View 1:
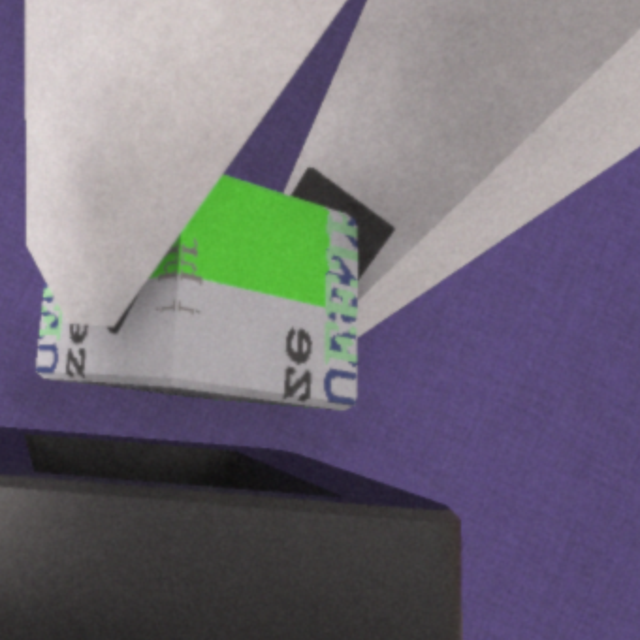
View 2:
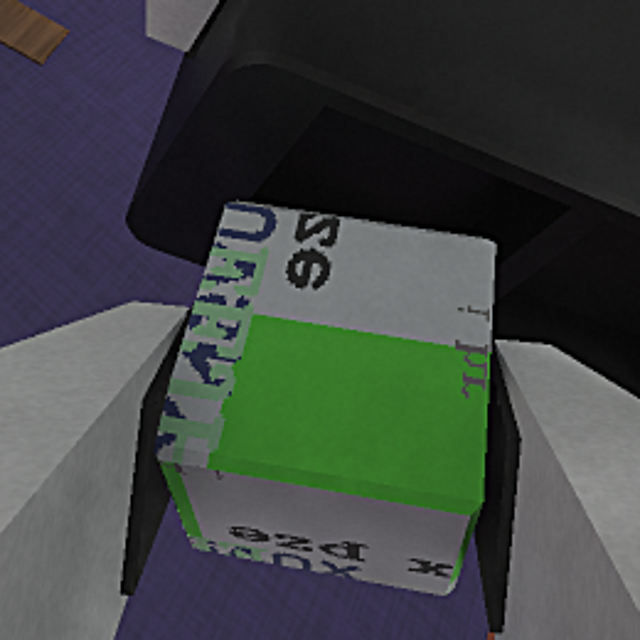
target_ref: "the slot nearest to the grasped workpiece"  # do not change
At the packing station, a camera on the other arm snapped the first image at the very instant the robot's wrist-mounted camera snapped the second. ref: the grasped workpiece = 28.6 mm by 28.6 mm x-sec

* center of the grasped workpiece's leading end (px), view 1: [183, 393]
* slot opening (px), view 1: [154, 459]
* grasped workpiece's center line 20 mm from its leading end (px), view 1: [191, 245]
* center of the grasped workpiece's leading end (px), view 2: [359, 280]
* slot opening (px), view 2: [385, 224]
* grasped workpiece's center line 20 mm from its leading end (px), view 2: [325, 476]
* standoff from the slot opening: 8.9 mm
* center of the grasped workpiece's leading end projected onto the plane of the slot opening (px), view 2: [366, 212]
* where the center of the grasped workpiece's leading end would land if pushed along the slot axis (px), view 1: [180, 462]

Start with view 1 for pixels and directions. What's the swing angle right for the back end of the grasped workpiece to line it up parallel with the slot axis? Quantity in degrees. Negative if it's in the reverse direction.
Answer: -1

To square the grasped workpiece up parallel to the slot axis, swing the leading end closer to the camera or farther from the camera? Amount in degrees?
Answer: farther, 4 deg

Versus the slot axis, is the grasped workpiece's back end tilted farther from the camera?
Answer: yes

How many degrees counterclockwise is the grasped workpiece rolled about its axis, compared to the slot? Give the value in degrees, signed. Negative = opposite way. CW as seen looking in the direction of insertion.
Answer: +26

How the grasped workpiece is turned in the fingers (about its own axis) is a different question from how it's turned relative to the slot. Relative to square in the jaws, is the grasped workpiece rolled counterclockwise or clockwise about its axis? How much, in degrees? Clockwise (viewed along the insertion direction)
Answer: counterclockwise, 3 deg

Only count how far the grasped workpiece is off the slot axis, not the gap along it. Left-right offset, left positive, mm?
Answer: -3.3 mm

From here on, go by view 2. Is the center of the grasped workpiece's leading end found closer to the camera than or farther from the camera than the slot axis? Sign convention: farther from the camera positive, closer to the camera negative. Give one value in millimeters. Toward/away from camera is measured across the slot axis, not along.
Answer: -2.1

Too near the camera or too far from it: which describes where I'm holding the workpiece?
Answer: Too near the camera.
